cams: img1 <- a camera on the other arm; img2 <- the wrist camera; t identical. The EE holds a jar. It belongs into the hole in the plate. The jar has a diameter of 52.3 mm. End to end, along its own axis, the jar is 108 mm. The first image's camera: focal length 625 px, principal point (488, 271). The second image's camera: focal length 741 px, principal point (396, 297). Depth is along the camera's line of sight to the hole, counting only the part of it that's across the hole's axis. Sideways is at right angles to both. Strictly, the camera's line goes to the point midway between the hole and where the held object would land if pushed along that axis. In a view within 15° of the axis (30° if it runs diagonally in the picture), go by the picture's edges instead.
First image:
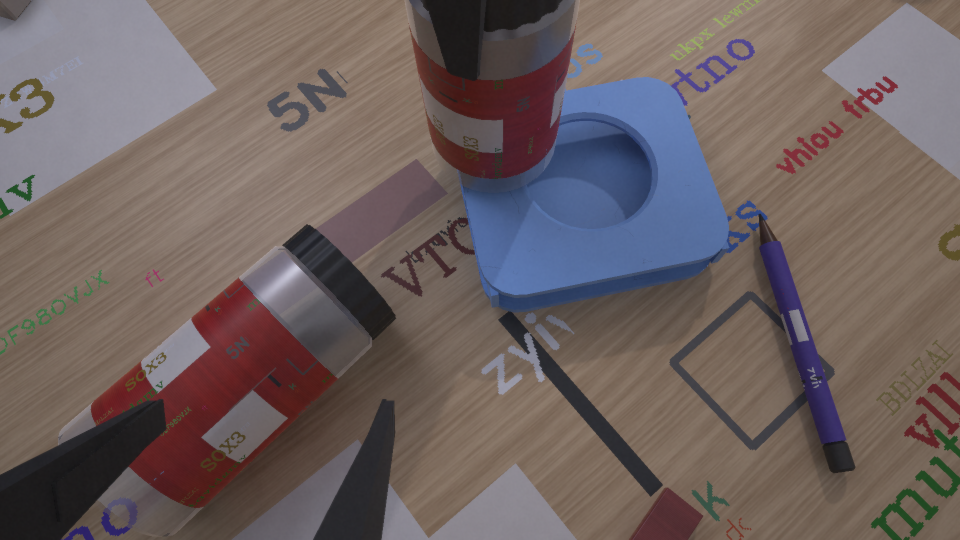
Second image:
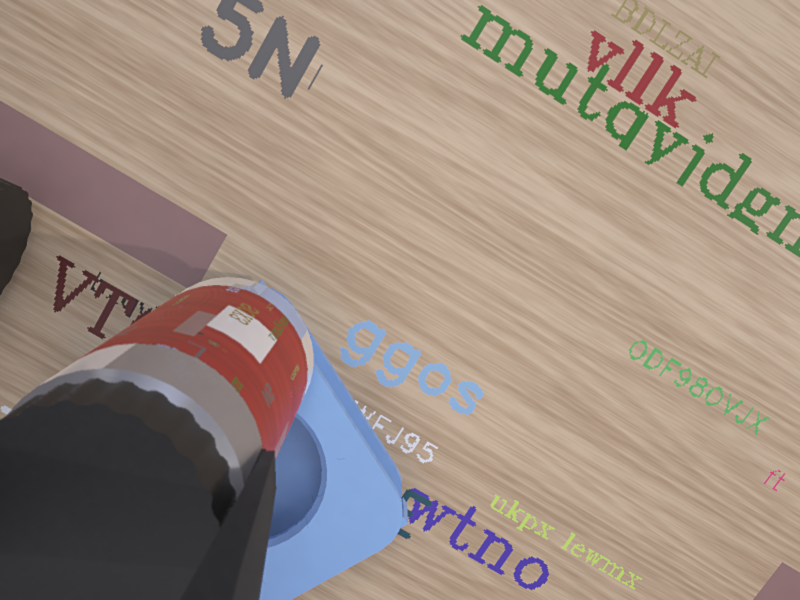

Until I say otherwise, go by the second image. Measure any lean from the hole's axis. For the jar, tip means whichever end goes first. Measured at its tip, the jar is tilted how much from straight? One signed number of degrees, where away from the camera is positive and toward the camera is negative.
-2°
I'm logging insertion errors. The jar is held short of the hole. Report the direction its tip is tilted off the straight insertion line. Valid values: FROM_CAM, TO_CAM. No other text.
TO_CAM
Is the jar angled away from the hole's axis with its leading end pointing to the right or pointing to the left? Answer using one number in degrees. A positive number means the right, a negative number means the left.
+1
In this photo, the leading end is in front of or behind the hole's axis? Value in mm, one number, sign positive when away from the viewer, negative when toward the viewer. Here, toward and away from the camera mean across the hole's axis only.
-35.7
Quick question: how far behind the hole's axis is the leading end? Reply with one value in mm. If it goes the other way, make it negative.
-35.7
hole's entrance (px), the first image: (588, 169)
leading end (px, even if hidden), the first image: (493, 139)
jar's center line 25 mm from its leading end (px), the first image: (493, 105)
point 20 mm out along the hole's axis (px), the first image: (595, 142)
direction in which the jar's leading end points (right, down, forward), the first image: [0.01, 0.33, 0.94]
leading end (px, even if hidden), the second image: (234, 355)
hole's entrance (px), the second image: (242, 473)
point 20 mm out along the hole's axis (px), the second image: (229, 500)
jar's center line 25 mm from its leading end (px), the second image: (212, 380)
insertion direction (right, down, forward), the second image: [0.00, -0.19, 0.98]
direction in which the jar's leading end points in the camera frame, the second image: [0.04, -0.22, 0.97]
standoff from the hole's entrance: 2.6 mm
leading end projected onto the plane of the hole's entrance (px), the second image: (235, 353)
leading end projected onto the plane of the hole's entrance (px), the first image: (493, 142)
